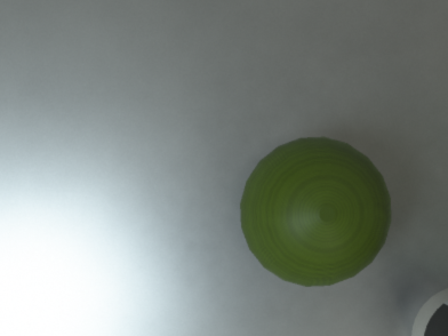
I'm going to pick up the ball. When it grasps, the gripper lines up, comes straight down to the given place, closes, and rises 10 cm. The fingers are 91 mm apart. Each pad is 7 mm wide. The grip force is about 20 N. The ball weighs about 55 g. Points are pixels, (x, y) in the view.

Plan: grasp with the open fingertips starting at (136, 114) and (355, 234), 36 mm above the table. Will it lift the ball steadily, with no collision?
No.
